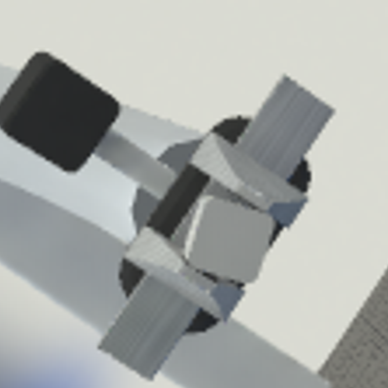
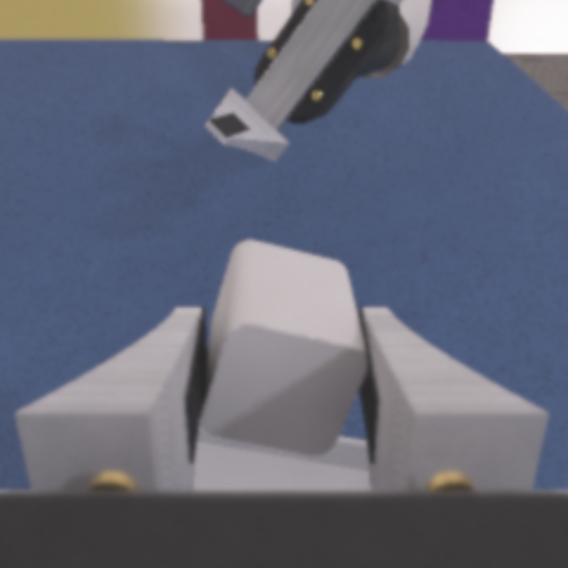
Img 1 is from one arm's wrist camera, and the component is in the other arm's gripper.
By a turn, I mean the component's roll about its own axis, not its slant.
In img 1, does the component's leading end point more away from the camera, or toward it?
toward

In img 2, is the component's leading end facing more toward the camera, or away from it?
away

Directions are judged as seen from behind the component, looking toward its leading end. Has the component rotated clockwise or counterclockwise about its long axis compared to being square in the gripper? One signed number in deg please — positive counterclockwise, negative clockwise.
-16.6

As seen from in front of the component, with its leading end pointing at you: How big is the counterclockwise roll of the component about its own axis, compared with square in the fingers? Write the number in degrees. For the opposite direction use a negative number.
16.6
